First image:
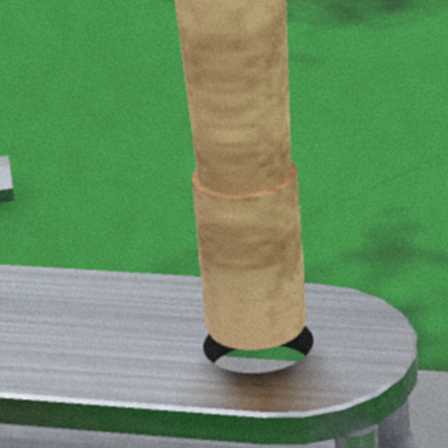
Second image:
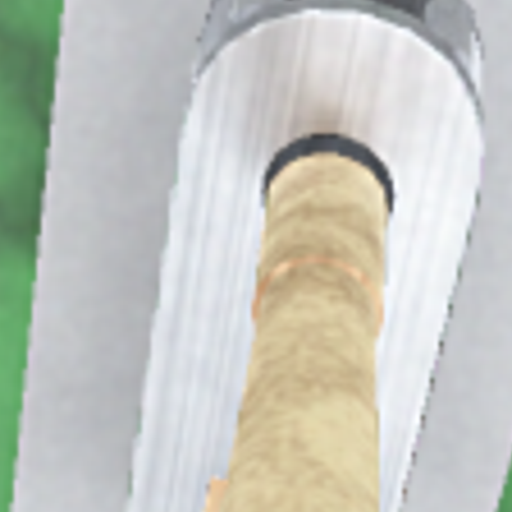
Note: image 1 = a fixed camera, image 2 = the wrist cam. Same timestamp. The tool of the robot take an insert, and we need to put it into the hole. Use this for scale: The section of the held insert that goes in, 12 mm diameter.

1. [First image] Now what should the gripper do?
It's lined up and straight, so slide it straight in.
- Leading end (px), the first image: (256, 324)
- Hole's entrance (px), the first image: (258, 343)
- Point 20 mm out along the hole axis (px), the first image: (246, 193)
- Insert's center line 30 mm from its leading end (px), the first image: (238, 92)
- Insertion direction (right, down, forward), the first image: [0.06, 0.90, 0.42]
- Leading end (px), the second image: (326, 207)
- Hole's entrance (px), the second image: (328, 194)
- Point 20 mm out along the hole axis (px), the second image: (319, 300)
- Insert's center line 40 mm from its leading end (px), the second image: (306, 442)
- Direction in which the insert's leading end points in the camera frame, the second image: [-0.01, -0.64, 0.77]
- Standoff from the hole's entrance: 0.0026 m
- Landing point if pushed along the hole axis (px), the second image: (328, 195)
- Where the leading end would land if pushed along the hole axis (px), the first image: (257, 343)
